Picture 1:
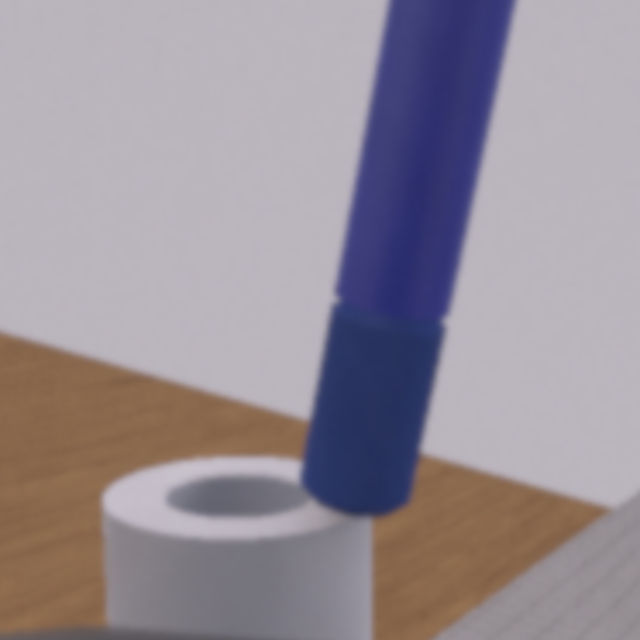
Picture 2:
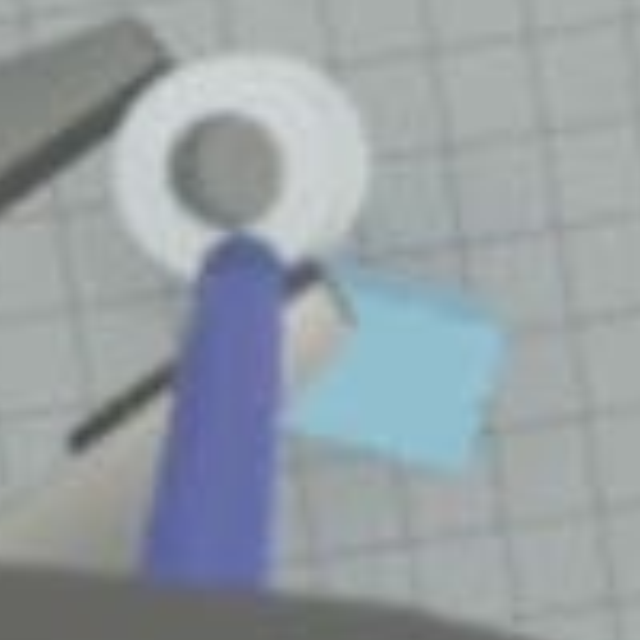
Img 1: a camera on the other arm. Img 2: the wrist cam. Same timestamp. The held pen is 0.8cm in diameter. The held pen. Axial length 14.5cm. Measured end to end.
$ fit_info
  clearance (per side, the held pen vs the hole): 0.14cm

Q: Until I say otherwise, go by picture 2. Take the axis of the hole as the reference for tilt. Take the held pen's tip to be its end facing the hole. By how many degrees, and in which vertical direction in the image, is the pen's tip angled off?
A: 10° up

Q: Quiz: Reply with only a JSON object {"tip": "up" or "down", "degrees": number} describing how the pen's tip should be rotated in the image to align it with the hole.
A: {"tip": "down", "degrees": 10}

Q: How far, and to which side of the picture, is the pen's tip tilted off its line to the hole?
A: 3° to the left

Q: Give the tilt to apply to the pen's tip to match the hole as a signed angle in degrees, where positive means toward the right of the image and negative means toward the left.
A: +3°

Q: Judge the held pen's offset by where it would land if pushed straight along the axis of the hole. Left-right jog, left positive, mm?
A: 2 mm

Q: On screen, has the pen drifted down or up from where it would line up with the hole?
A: Down

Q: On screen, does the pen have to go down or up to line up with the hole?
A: Up
